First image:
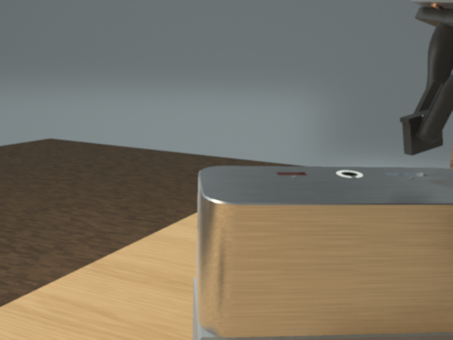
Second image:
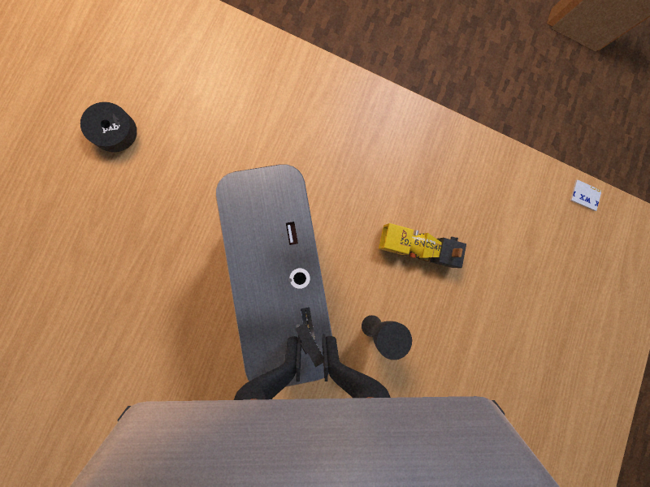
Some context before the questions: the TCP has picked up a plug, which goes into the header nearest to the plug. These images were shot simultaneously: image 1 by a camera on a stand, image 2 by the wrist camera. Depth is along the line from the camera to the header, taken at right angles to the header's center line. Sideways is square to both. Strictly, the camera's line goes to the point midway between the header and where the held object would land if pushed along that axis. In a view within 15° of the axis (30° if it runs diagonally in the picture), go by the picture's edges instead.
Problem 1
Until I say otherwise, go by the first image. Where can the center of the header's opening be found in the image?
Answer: (406, 174)

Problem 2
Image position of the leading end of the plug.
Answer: (423, 149)

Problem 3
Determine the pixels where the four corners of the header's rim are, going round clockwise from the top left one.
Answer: (384, 172), (423, 173), (428, 176), (388, 176)

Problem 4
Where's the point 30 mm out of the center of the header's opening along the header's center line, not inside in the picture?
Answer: (415, 103)

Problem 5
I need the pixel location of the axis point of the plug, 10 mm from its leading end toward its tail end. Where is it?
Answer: (422, 126)

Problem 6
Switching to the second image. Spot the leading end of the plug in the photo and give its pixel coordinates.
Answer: (310, 341)

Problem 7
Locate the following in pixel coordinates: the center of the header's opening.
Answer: (307, 324)

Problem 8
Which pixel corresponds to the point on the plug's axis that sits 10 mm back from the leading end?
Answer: (310, 343)

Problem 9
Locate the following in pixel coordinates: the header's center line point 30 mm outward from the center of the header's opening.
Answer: (309, 340)

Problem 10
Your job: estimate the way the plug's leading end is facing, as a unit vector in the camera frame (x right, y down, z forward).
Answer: [-0.01, 0.24, 0.97]

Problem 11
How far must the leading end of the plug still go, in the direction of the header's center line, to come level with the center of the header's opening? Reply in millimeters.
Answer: 10.8 mm

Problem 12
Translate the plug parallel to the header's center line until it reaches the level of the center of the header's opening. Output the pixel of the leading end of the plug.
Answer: (309, 335)

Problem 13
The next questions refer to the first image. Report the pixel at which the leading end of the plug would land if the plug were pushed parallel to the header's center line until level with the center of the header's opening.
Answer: (420, 174)

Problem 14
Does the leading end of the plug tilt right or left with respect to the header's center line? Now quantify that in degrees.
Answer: 10° right

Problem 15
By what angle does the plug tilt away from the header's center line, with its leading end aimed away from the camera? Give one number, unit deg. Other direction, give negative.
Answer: 5

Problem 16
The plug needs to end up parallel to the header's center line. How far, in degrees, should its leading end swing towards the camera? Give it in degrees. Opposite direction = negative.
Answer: 5

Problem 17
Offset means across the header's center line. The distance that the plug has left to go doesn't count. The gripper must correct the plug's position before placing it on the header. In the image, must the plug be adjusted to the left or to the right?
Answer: To the left

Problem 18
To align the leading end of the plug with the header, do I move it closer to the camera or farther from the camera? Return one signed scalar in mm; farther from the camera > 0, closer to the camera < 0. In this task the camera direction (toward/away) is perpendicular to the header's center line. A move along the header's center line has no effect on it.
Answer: -2.5

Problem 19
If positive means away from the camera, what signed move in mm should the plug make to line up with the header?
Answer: -2.5 mm

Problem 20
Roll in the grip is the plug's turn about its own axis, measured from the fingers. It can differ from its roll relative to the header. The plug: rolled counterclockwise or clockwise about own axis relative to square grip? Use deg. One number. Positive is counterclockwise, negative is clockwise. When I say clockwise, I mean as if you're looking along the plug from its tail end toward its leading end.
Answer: 29

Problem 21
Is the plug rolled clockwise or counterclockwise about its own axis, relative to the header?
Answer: Counterclockwise

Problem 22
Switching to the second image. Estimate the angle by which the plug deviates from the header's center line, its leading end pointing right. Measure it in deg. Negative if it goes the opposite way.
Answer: 2

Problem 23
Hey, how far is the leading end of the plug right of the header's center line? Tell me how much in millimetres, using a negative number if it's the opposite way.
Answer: 0.9

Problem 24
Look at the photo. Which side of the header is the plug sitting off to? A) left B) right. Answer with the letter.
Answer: B

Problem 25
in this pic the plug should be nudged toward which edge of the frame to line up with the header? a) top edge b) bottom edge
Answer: a

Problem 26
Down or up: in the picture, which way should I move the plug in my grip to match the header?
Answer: up
